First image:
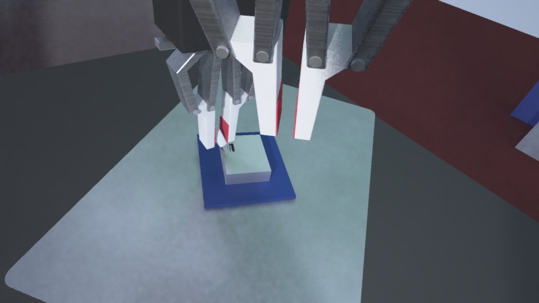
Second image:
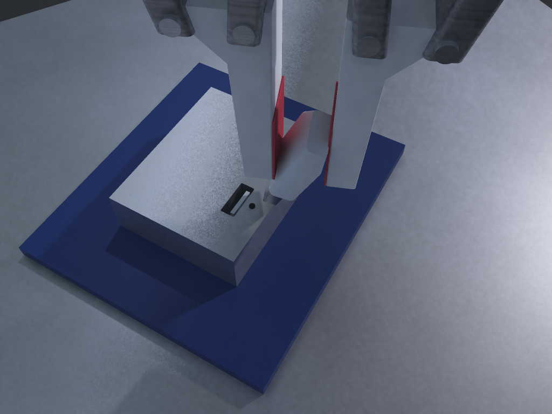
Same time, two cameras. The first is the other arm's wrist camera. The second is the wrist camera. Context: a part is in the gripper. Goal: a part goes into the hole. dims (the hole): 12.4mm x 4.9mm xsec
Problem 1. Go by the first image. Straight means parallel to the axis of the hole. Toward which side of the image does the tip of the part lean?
Right

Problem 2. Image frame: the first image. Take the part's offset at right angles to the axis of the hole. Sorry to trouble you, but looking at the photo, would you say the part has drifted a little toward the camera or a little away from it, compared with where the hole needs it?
toward

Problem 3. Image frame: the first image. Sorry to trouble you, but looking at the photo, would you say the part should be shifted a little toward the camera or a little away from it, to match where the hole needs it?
away

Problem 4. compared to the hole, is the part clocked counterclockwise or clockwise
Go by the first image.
counterclockwise

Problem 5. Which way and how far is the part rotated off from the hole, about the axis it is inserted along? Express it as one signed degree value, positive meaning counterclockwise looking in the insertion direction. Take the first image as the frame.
+21°

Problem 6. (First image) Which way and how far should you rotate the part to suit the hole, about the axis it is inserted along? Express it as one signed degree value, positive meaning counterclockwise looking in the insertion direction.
-21°

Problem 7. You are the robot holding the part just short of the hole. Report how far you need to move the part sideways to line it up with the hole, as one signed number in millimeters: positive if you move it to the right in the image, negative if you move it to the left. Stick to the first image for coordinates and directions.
+7.1 mm

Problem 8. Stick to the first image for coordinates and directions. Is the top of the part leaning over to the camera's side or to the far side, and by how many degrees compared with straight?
To the camera's side, 2 degrees.
